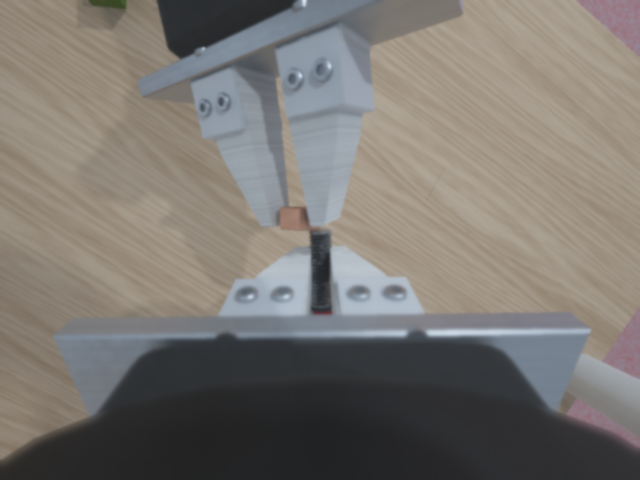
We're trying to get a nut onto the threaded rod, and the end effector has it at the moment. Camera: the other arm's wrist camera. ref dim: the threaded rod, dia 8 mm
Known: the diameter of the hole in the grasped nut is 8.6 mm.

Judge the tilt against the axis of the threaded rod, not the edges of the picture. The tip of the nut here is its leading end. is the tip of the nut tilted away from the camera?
no
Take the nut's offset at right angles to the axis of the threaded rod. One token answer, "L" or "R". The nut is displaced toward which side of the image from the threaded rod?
L
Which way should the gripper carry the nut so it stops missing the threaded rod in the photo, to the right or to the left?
It should carry it to the right.
